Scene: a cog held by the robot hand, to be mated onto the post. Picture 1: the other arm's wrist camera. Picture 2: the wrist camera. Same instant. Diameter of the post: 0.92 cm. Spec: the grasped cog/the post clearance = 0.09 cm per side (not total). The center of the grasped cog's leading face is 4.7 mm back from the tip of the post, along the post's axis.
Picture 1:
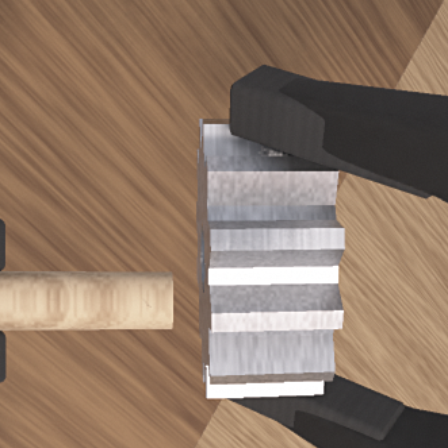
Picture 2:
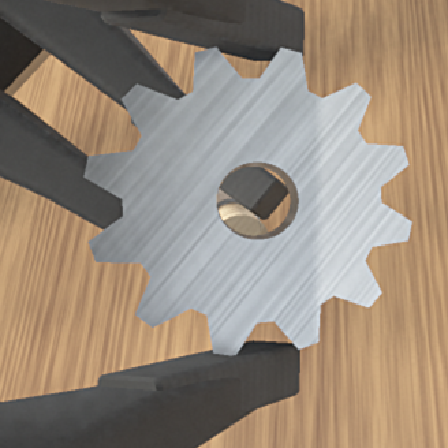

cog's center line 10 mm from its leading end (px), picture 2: (256,200)
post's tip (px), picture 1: (171,300)
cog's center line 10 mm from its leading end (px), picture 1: (265,257)
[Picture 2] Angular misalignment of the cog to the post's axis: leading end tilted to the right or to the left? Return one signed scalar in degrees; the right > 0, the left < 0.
1
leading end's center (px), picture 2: (253,200)
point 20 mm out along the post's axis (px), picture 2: (246,254)
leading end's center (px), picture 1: (202,258)
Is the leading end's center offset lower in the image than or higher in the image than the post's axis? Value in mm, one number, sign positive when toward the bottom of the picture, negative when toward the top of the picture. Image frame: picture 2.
-7.0
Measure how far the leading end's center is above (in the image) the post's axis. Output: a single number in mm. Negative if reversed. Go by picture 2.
7.0
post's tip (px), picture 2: (241,242)
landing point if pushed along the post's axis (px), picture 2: (252,199)
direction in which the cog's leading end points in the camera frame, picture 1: [-0.99, 0.02, -0.15]
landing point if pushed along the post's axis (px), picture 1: (172,258)
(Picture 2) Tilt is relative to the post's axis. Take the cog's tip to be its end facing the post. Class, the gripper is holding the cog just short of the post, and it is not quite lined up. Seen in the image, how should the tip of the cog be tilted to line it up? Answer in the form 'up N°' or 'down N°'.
up 2°
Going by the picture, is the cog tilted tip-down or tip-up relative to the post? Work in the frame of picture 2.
tip-down
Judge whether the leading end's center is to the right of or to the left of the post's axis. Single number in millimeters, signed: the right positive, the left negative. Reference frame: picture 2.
1.9
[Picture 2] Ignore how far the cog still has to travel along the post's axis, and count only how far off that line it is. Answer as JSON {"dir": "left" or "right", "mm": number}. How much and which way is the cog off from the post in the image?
{"dir": "right", "mm": 1.9}
